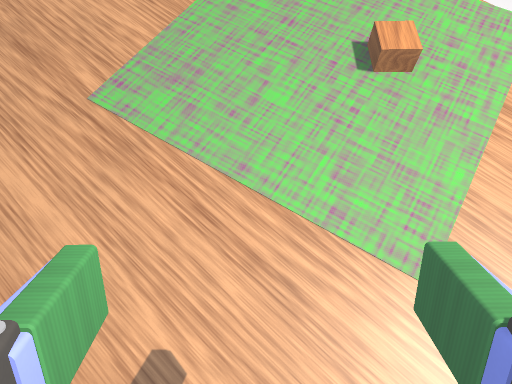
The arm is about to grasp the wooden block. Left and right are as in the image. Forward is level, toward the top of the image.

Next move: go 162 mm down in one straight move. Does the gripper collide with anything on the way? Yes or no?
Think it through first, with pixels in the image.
Path of the gripper's tip: (261, 278) to (258, 346)
Height above the table: 159 mm to -3 mm
After 151 mm, a finger hits the table at (341, 358).
Answer: Yes
